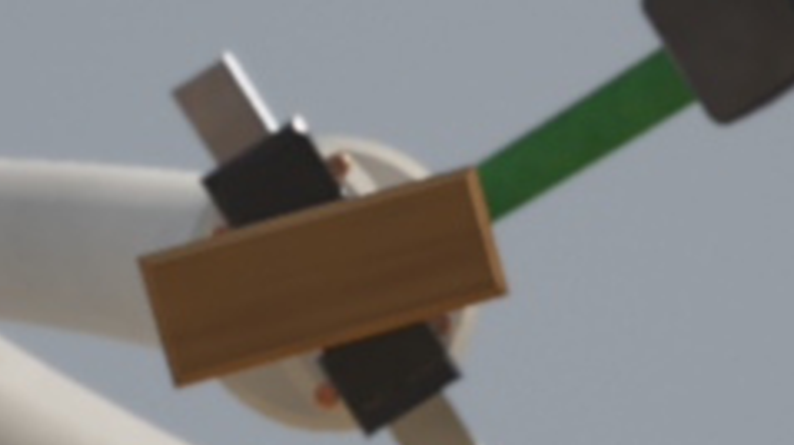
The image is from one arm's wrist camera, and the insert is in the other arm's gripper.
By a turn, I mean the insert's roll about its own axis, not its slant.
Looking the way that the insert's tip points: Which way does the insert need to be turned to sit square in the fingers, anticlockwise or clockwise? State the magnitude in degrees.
Clockwise, 17°

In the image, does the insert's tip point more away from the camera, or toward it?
Toward

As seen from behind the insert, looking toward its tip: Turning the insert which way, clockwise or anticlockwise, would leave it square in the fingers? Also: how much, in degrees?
Clockwise, 17°

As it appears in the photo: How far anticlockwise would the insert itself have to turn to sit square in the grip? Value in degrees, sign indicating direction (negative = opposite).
17
